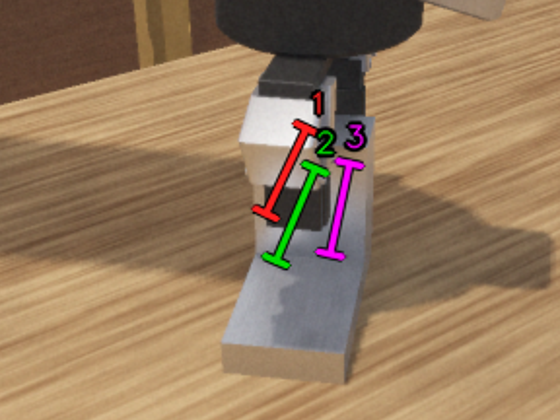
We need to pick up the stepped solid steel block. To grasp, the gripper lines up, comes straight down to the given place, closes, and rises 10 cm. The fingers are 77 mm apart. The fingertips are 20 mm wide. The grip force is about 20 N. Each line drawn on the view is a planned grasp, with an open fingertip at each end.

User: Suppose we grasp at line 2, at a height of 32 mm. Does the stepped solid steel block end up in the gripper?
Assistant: Yes.
